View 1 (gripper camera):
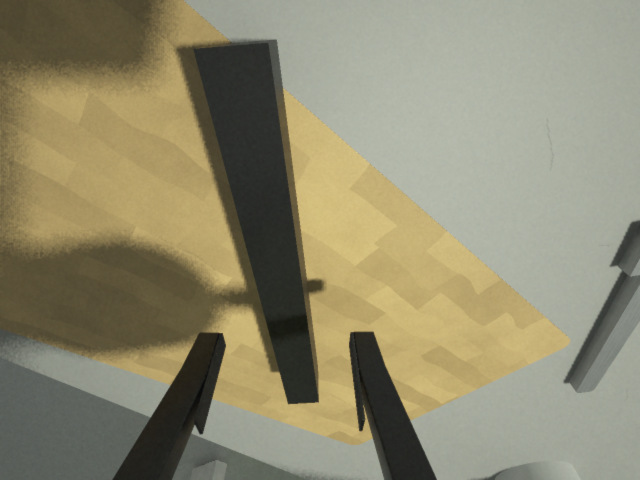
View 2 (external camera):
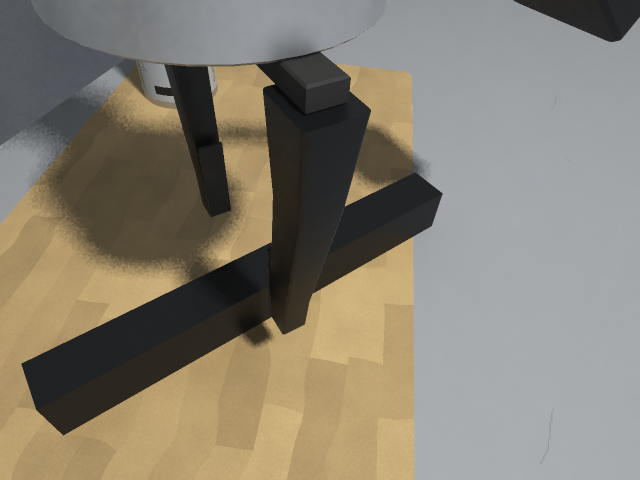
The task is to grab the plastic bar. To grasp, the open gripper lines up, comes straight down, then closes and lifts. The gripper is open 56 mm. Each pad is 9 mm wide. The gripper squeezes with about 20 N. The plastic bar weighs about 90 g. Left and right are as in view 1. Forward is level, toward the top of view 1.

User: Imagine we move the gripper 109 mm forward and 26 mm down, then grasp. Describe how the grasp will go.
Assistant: It's held firmly, and lifts cleanly.

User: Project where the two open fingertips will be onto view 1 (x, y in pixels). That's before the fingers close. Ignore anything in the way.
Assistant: (176, 44) and (360, 48)

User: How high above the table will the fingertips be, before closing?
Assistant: 12 mm
